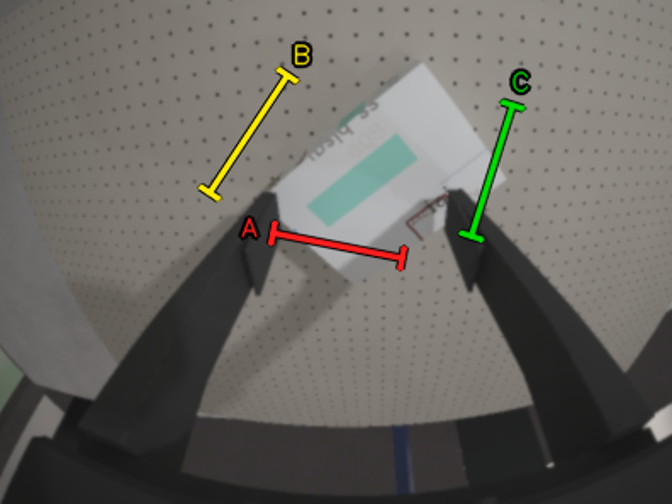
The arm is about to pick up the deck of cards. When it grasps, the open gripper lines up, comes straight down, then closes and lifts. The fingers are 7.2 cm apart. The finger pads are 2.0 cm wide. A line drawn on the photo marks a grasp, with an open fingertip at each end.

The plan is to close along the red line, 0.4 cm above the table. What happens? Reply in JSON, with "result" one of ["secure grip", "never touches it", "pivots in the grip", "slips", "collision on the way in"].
{"result": "slips"}
